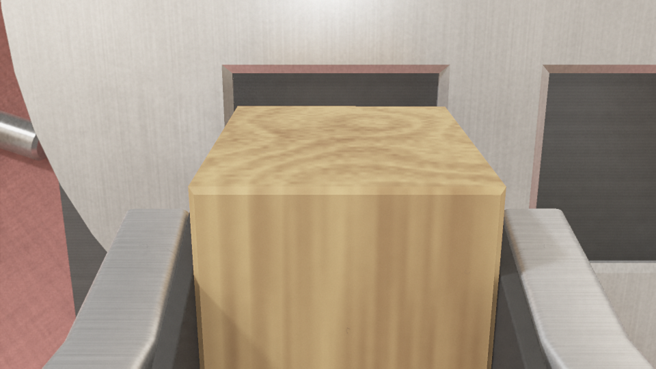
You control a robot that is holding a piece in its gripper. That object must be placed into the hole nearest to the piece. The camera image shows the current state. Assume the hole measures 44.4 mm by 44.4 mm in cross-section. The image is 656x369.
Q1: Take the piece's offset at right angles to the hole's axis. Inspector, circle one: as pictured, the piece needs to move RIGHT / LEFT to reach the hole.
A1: Left
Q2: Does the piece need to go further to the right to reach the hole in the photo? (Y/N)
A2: N
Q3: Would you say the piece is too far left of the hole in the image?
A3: No
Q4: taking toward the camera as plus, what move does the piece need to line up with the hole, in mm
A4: -1 mm
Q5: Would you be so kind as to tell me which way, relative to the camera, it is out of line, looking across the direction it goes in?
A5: Toward the camera
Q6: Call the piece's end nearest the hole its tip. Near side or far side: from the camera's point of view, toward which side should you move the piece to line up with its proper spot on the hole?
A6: Far side
